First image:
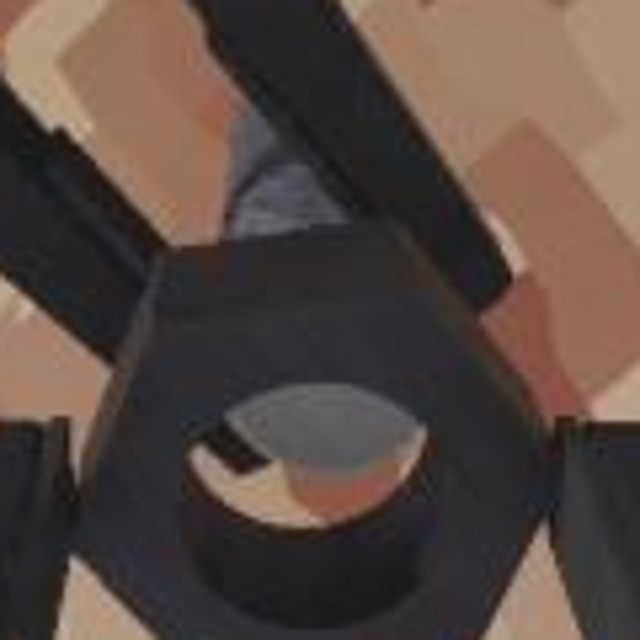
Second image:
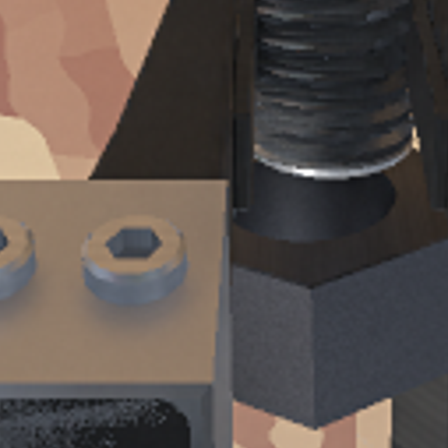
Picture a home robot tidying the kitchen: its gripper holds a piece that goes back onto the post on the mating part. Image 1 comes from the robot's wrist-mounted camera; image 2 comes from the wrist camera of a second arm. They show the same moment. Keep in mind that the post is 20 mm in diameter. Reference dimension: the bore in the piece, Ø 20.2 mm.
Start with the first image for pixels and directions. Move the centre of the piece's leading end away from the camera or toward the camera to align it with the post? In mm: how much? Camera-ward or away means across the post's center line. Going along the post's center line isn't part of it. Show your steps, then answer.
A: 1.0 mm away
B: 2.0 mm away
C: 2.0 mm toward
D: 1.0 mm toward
The first image: leading end at (305, 416), post at (330, 375)
The second image: leading end at (307, 193), post at (327, 140)
Let g be the gap along the axis, d the offset away from the first image's camera, and s the offset to the right in the first image
s ≈ -2.2 mm
In the first image it looks 3.3 mm out along the axis: 0.38 g + 0.92 d + 0.02 s = 3.3
In the second image it looks 6.0 mm out along the axis: 0.91 g - 0.33 d - 0.26 s = 6.0
Solving: g = 6.3 mm, d = 1.0 mm
So: D

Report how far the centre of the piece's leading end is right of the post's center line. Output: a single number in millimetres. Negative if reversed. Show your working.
Leading end at (305, 416), post at (330, 375)
Gap along the axis ≈ 6.3 mm
Pushed straight on, it lands at (304, 386)
Its miss has a component of 25.7 px left
Scale that way ≈ 11.79 px/mm
Offset = 25.7 / 11.79 = 2.2 mm
So: -2.2

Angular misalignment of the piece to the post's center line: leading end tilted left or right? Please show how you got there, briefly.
Leading end at (305, 416)
10 mm back along its center line: (311, 469)
If it were straight, that would be at (305, 469)
The difference has a component of 5.3 px right
At about 13.07 px/mm, that's 5.3 / 13.07 = 0.4 mm
Its back end leans asin(0.4 / 10) = 2° that way, so its leading end points left
So: left
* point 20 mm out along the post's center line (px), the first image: (335, 478)
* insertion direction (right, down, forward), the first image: [0.00, -0.40, 0.92]
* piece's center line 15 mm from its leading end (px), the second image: (310, 307)
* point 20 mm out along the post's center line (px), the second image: (326, 297)
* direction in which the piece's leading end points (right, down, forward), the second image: [-0.03, -0.96, -0.29]
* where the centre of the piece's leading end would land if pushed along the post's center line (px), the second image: (307, 142)

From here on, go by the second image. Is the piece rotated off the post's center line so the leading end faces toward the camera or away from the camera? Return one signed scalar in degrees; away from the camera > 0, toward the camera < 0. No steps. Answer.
-1
